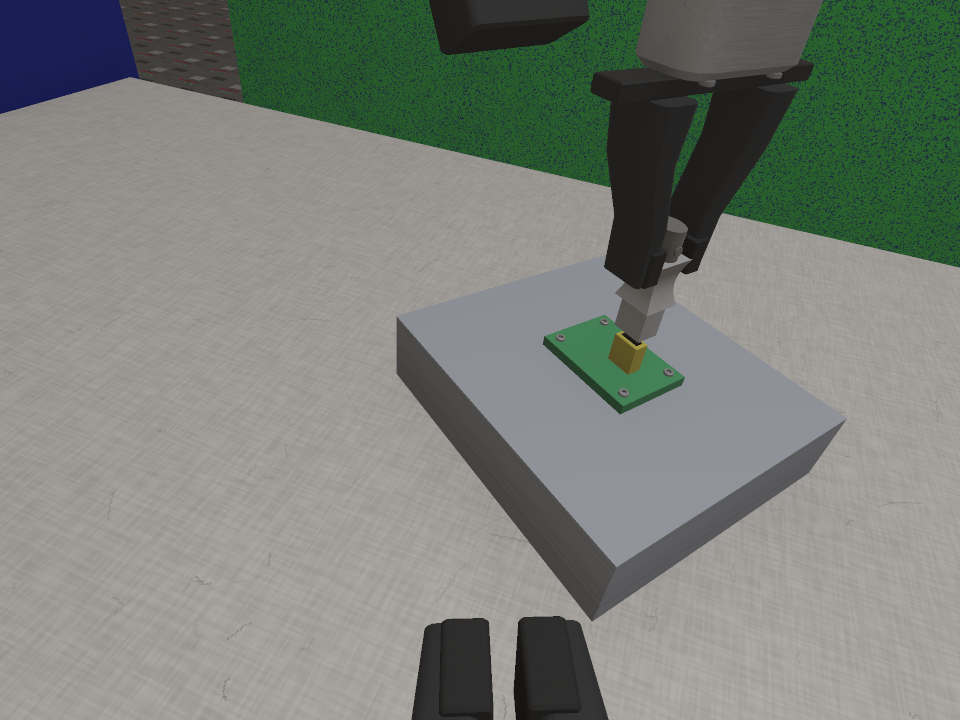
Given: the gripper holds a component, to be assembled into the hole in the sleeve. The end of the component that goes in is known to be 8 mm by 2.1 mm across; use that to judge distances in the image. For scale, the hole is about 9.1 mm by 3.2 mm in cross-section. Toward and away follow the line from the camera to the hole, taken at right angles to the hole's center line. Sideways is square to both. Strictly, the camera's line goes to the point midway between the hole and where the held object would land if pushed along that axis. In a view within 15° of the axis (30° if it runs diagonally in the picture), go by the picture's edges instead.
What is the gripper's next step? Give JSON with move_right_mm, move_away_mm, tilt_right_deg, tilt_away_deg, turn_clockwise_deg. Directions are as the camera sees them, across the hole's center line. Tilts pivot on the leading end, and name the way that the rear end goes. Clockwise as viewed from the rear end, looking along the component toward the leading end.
{"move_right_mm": -0.2, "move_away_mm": 0.5, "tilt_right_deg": 0, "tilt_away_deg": 0, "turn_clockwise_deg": 0}
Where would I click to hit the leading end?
[632, 339]
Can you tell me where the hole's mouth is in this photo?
[631, 338]
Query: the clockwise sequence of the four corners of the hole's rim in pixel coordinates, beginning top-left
[621, 334], [626, 332], [641, 343], [636, 345]
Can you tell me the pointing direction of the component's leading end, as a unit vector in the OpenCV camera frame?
[-0.09, 0.76, 0.64]
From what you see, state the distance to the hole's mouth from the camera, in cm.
27.0 cm
